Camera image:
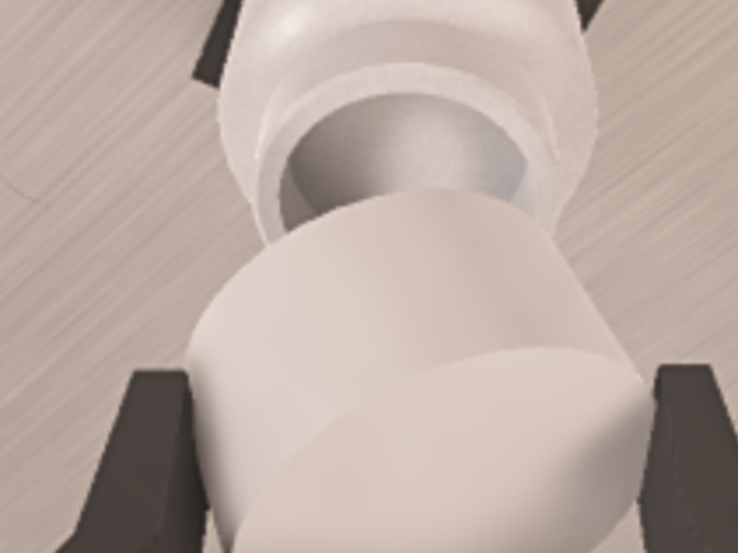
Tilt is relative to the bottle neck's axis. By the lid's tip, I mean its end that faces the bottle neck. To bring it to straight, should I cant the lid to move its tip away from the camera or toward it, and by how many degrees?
Tip away from the camera, 6°

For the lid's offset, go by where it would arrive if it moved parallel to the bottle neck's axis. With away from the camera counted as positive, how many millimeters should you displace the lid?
-1.9 mm

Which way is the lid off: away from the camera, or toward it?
away

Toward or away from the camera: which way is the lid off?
Away from the camera

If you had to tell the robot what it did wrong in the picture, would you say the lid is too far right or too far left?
I'd say it's too far left.

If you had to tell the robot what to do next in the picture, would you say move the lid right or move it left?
I'd say move it right.

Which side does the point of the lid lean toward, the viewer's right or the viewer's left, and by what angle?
The viewer's left, 20°

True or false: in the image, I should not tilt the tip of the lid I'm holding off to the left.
True

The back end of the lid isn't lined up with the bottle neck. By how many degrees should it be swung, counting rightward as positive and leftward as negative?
-20°
